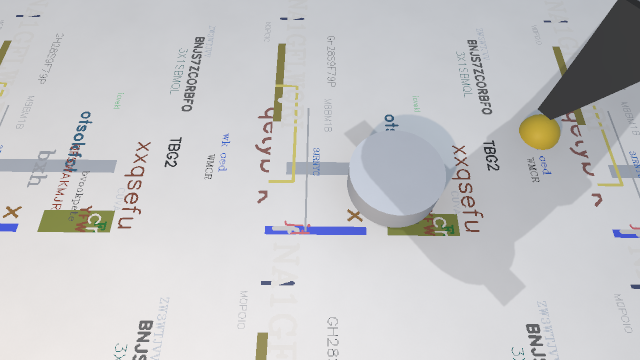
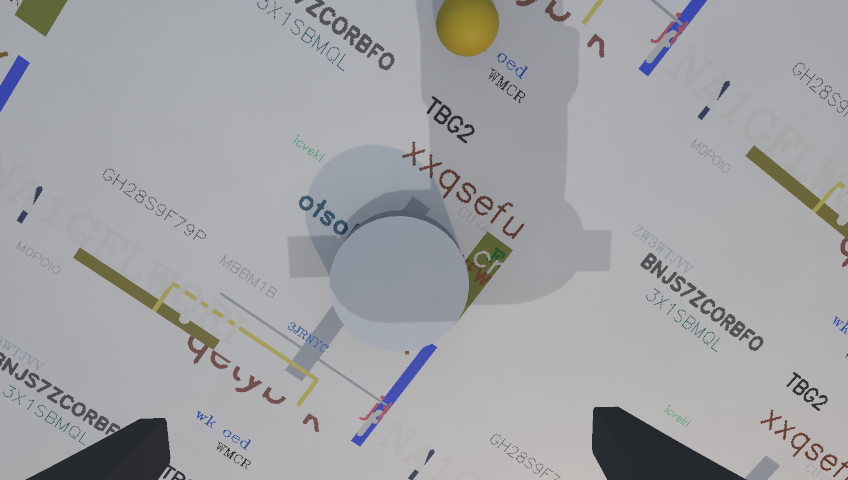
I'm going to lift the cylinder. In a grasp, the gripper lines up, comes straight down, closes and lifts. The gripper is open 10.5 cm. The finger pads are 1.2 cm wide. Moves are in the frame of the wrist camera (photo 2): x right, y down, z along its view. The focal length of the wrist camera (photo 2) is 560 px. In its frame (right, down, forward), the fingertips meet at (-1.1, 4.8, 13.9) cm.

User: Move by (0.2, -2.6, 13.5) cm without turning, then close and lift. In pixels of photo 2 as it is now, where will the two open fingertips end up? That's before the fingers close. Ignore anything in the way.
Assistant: (298, 287) and (512, 283)

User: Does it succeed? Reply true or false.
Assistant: true
